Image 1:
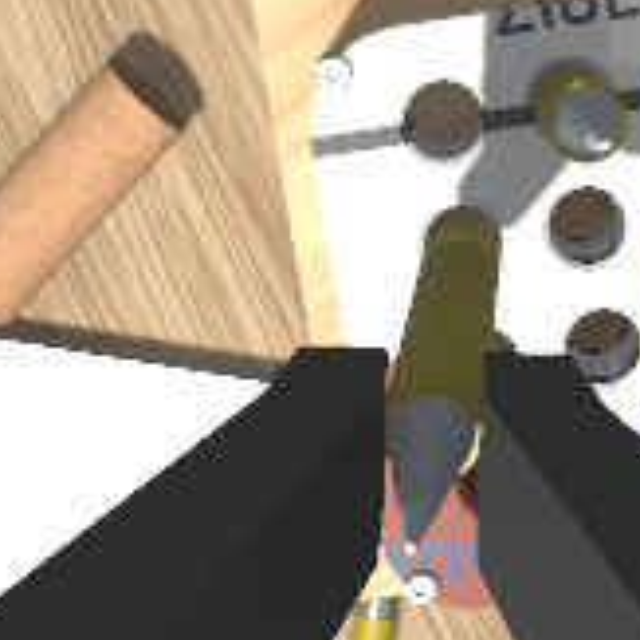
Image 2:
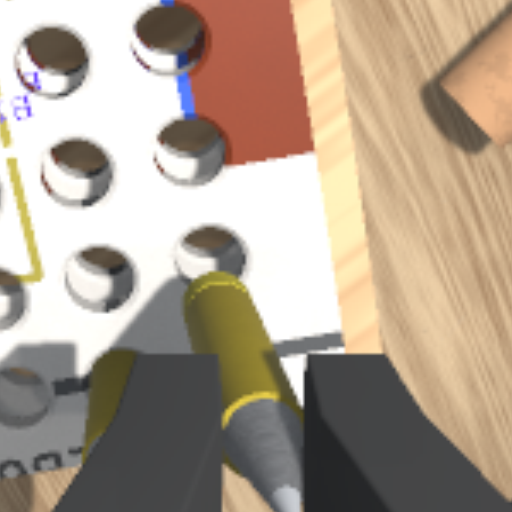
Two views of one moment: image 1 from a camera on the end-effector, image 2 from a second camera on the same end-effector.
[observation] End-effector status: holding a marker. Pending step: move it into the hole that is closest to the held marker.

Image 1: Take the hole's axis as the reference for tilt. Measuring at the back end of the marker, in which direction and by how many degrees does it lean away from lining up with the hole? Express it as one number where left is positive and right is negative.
+4°
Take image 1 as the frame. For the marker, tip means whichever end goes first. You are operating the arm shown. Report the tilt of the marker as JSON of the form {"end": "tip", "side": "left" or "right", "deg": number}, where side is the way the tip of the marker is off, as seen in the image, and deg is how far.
{"end": "tip", "side": "right", "deg": 4}
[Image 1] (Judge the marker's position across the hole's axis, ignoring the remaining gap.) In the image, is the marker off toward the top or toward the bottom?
Top
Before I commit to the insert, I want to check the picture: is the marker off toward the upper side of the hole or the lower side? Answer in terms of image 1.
It's off toward the upper side in the picture.
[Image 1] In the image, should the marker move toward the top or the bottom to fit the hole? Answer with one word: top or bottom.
bottom
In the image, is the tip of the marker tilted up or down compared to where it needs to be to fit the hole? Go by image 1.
up
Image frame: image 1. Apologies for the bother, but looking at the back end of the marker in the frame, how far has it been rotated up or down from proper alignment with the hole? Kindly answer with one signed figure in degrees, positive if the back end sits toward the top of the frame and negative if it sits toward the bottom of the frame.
-7°
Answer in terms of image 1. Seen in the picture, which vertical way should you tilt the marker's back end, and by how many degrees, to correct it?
Up, 7°
